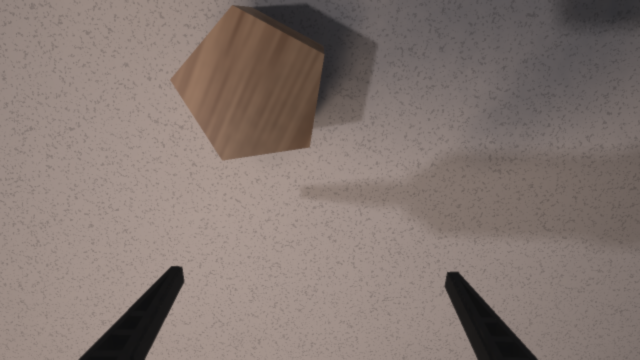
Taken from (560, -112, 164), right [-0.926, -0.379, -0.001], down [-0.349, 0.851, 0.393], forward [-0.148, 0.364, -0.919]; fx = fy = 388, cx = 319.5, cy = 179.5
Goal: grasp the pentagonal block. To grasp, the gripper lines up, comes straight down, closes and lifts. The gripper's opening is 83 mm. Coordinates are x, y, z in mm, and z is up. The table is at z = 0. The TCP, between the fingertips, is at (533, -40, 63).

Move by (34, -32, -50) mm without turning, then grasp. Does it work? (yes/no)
yes

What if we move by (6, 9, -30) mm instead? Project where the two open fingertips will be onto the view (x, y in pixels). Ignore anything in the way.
(186, 240) and (397, 244)

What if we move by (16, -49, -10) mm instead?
(184, 104) and (472, 110)

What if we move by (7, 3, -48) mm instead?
(202, 205) and (395, 209)

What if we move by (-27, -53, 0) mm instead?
(328, 158) and (626, 164)

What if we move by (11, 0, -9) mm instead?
(159, 246) and (407, 251)

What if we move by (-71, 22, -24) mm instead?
(354, 331) and (551, 335)
